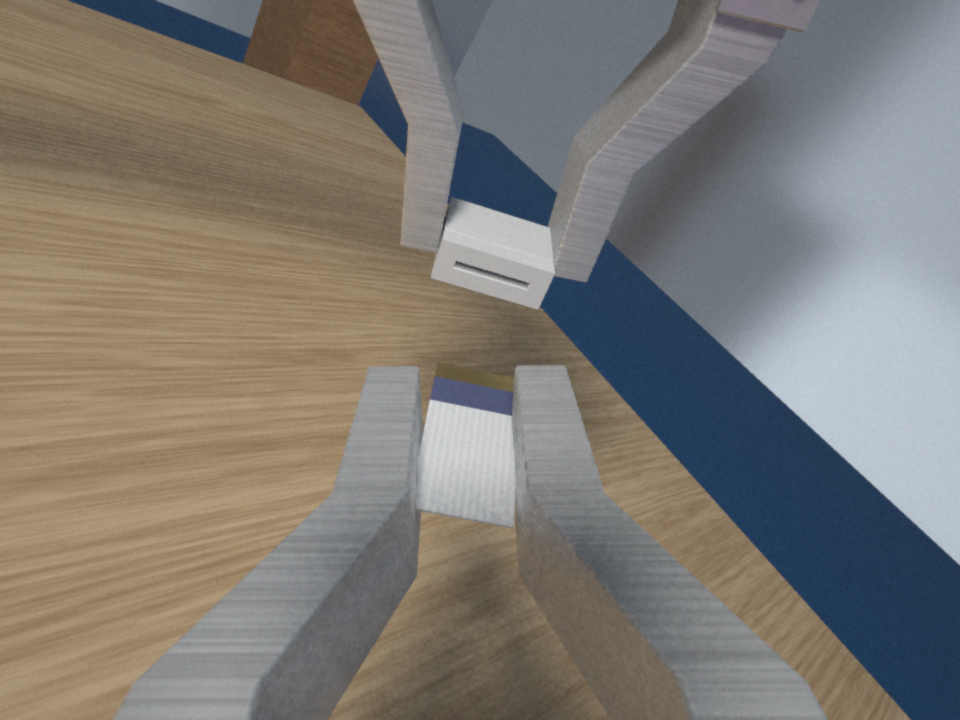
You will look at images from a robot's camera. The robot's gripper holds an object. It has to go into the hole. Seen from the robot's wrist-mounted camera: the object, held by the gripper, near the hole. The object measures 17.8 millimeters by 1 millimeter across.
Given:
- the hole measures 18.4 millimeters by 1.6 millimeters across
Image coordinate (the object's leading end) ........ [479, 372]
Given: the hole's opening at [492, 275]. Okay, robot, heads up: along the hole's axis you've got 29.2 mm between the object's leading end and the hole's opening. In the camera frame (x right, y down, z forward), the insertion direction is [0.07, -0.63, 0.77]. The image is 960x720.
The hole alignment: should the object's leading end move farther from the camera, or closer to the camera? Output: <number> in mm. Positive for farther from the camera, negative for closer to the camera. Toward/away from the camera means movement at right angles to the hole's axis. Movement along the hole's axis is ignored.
-5.5
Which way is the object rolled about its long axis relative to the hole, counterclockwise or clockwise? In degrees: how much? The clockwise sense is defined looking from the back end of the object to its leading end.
counterclockwise, 6 degrees
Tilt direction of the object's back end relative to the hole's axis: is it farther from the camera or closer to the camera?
farther
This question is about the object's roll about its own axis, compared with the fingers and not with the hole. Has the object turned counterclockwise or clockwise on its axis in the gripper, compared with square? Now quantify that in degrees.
clockwise, 10 degrees
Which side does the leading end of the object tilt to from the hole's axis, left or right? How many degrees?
right, 2 degrees
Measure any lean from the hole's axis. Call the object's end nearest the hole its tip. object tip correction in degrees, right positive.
-2
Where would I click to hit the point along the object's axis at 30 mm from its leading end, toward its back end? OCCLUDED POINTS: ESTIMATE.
[463, 499]
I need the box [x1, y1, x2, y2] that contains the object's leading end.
[436, 362, 522, 382]
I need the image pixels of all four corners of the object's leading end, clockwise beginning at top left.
[437, 362], [522, 379], [520, 382], [436, 365]
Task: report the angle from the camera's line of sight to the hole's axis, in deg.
31 degrees
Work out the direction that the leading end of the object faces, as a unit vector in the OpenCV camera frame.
[0.11, -0.71, 0.70]
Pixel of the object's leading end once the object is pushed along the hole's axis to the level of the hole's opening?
[485, 294]
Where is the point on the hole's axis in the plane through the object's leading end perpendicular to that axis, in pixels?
[487, 352]
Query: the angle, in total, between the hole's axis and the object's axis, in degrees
7 degrees
